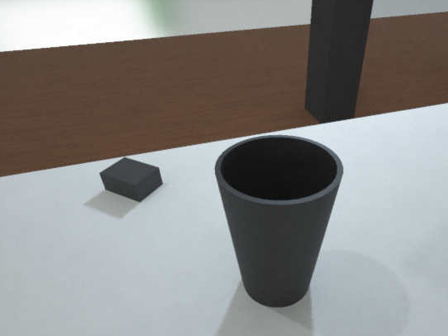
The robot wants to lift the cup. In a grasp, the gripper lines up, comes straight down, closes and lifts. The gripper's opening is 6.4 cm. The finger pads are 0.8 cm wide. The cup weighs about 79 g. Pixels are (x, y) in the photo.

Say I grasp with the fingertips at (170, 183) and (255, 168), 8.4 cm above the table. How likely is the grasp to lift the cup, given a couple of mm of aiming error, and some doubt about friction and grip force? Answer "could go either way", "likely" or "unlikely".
unlikely
